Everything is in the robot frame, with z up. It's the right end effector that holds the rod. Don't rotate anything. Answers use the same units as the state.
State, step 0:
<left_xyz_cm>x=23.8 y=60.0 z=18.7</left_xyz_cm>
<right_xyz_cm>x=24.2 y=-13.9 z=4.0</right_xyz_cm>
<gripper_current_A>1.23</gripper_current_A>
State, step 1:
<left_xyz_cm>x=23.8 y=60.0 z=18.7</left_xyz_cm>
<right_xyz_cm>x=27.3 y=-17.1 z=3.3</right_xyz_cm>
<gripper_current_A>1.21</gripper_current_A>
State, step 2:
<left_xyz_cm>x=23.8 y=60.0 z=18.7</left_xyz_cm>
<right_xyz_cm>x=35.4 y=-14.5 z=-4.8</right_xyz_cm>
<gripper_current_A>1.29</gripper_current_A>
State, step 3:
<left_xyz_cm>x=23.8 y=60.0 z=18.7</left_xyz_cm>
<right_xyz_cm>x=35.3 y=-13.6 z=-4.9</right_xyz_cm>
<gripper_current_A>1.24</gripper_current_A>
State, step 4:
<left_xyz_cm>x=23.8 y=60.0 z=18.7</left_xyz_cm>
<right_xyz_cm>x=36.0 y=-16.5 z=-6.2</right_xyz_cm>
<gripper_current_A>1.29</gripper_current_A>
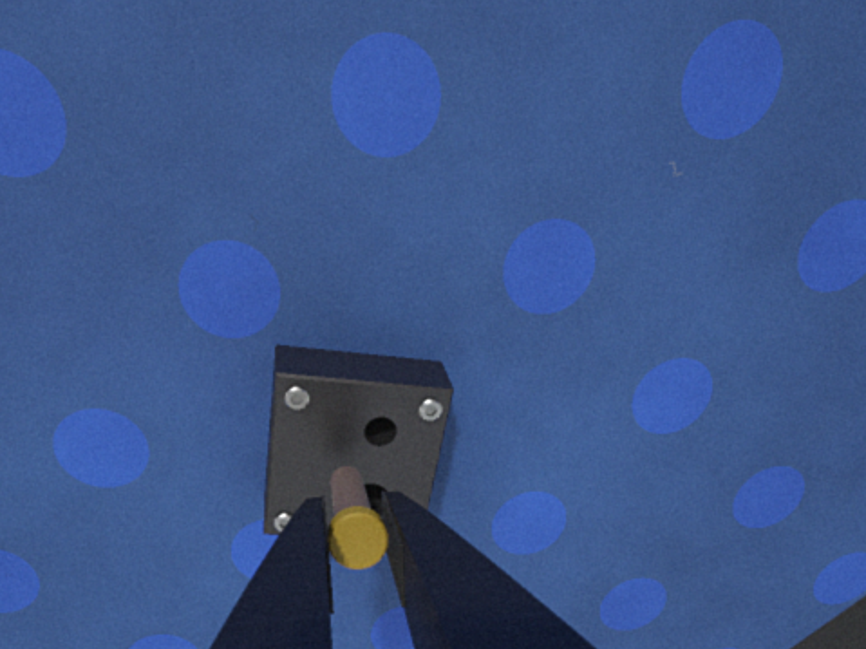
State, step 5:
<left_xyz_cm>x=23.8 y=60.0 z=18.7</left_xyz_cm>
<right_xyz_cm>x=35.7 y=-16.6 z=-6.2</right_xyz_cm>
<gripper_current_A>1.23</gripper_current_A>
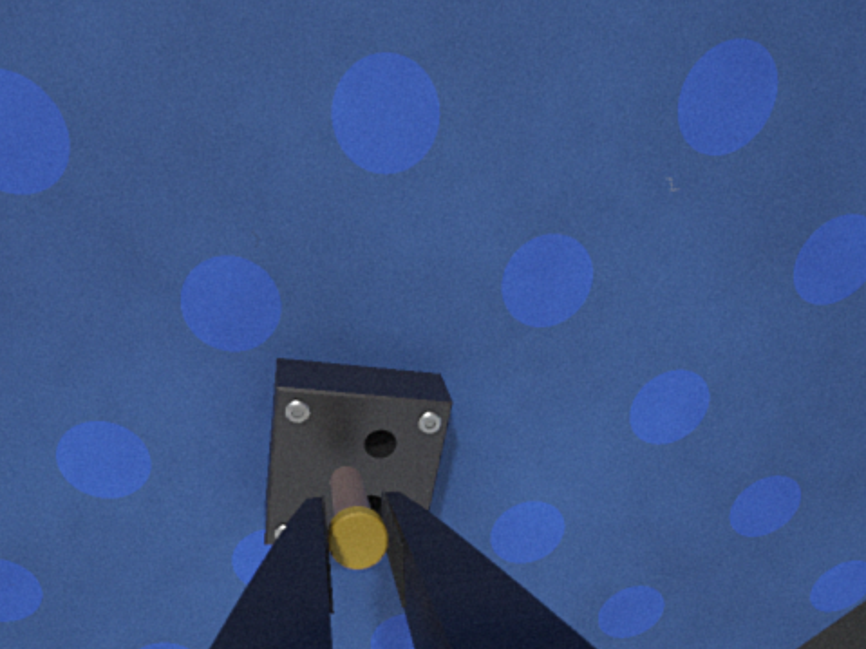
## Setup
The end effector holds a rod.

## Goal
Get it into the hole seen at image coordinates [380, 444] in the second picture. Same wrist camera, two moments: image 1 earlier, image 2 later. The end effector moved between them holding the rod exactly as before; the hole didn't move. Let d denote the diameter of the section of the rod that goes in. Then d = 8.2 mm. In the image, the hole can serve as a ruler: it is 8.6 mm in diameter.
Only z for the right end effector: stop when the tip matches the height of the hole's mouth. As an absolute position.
x=35.7 y=-16.6 z=-7.2
